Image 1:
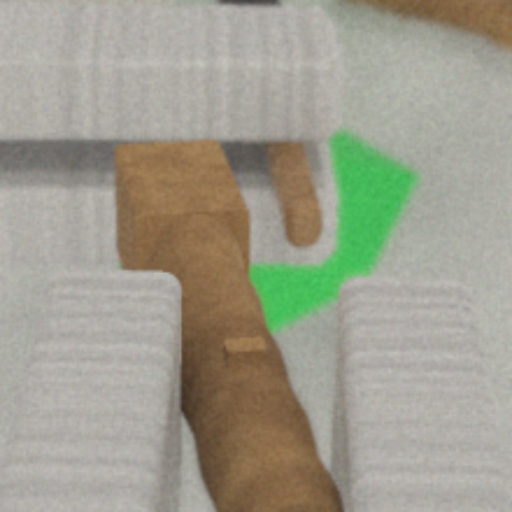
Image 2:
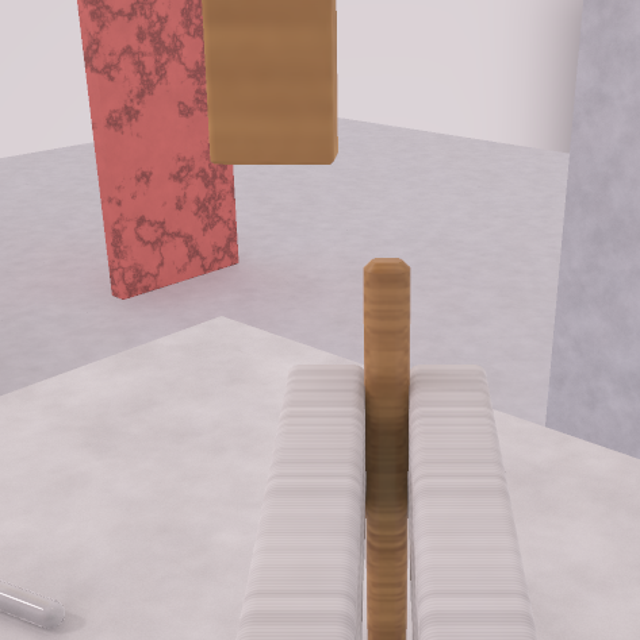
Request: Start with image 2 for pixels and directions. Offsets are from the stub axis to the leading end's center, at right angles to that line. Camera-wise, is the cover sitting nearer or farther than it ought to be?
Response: nearer

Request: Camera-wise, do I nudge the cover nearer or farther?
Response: farther

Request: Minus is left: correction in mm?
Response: 11 mm

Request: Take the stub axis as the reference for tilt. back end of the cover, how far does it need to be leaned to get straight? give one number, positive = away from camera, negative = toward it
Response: -6°

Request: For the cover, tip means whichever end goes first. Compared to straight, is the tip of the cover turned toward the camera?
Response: Yes
